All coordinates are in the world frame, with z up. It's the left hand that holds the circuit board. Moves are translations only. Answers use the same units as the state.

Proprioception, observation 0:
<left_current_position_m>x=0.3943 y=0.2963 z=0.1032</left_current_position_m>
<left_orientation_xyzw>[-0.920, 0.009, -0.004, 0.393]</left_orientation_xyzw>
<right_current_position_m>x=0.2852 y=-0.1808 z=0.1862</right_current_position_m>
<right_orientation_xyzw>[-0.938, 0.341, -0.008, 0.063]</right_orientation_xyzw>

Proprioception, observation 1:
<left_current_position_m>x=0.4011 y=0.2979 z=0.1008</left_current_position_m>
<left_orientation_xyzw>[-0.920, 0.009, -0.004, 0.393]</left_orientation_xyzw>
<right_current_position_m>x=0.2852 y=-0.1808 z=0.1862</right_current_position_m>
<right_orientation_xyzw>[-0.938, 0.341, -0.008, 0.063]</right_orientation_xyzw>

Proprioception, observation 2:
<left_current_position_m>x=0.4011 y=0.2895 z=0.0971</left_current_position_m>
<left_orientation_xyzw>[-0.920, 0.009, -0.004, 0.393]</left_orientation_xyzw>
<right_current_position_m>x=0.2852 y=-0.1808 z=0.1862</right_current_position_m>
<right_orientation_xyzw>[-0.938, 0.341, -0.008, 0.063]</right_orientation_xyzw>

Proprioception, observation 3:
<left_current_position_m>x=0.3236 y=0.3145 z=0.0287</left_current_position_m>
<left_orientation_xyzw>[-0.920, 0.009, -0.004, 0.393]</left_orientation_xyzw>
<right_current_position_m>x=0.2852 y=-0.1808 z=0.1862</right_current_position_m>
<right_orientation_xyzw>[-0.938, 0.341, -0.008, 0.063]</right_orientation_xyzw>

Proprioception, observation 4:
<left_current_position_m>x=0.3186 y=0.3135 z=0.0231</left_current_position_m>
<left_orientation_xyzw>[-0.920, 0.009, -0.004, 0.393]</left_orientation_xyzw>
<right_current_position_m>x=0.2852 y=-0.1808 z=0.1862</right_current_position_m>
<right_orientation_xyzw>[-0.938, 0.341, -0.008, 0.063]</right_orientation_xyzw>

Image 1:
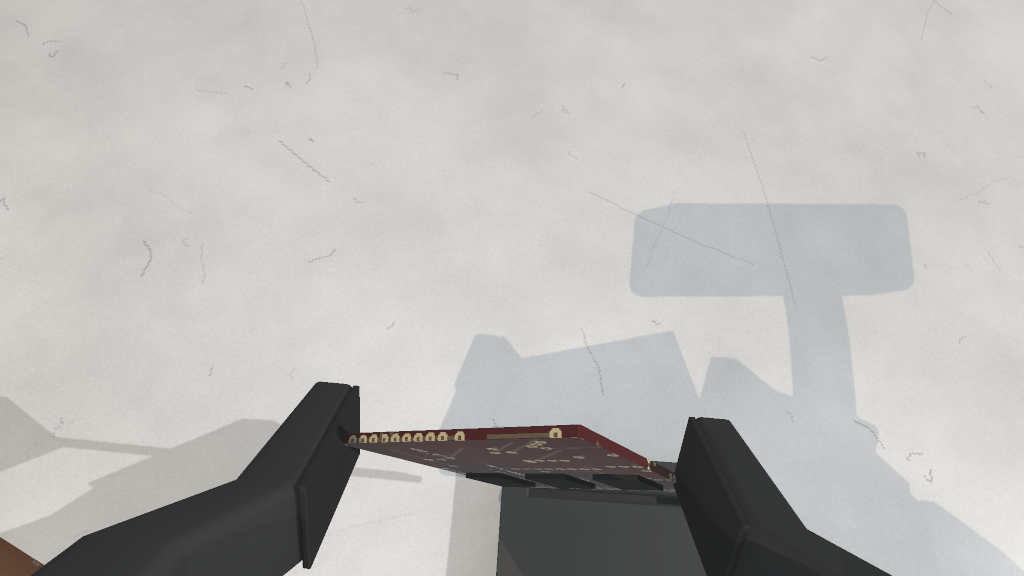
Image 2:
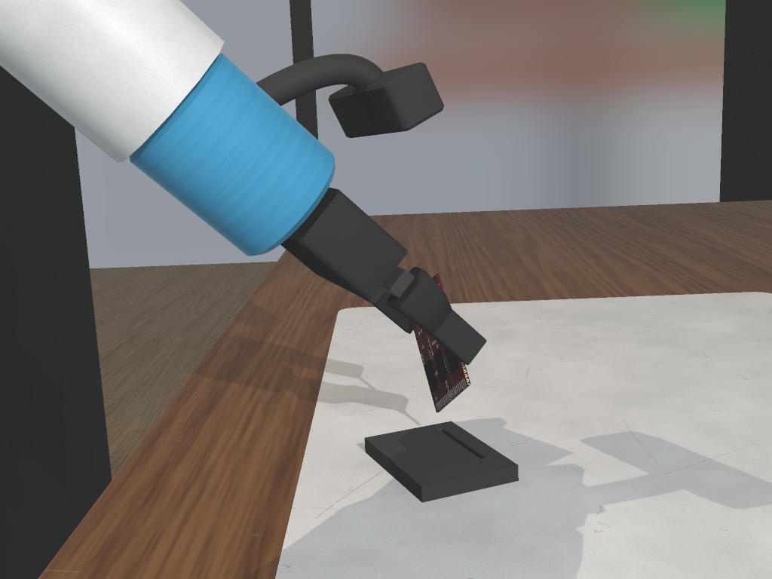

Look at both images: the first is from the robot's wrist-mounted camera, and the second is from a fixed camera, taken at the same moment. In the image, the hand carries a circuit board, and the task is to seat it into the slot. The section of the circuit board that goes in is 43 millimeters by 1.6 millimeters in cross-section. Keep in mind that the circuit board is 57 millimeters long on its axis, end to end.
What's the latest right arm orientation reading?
[-0.938, 0.341, -0.008, 0.063]
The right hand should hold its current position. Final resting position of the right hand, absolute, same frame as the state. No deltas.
x=0.2852 y=-0.1808 z=0.1862
